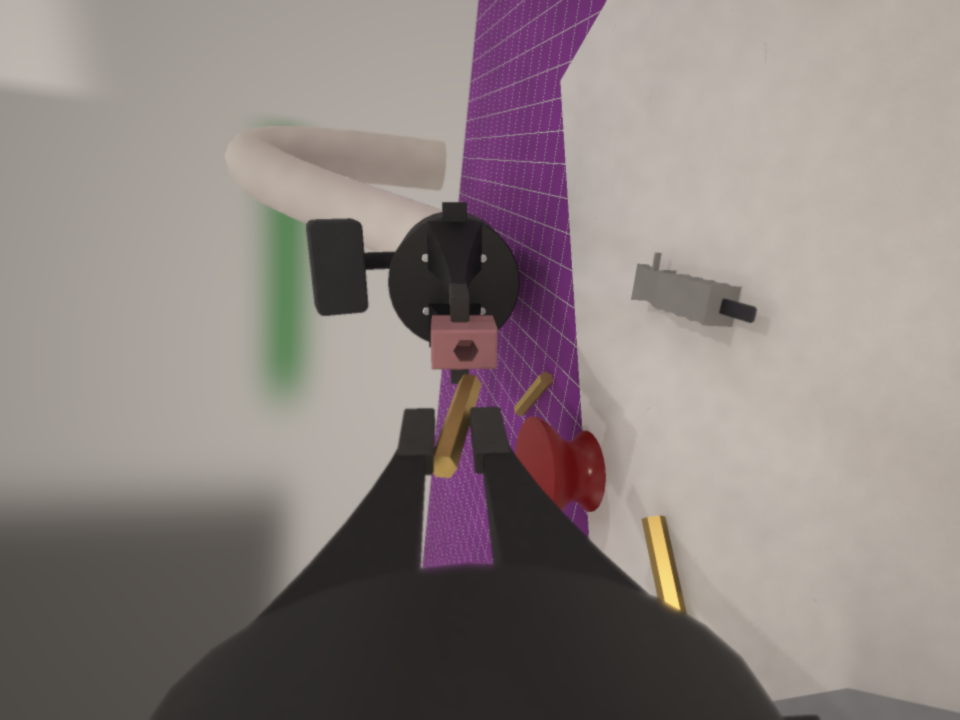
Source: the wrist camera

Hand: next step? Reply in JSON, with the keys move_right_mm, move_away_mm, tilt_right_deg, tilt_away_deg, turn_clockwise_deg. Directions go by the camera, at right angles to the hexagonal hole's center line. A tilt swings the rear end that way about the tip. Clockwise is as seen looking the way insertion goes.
{"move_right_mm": 0.0, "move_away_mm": -12.1, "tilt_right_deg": 13, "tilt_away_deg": -6, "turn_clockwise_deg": 1}
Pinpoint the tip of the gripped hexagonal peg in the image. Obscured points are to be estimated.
(470, 383)
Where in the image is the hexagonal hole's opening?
(466, 350)
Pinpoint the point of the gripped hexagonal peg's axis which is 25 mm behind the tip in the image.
(458, 417)
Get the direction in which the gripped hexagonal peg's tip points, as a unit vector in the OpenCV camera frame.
[0.14, -0.44, 0.89]
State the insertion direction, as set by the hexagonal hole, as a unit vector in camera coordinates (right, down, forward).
[-0.06, -0.33, 0.94]
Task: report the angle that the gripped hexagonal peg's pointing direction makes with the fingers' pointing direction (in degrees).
14
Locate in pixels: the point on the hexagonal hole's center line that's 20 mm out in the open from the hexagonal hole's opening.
(468, 368)
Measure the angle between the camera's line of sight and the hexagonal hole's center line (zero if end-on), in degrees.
18
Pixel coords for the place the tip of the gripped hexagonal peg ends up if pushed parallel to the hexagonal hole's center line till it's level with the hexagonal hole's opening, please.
(469, 379)
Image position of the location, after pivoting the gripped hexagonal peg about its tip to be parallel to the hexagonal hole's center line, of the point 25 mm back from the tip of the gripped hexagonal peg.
(473, 409)
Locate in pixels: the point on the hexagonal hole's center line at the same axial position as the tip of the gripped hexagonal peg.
(466, 354)
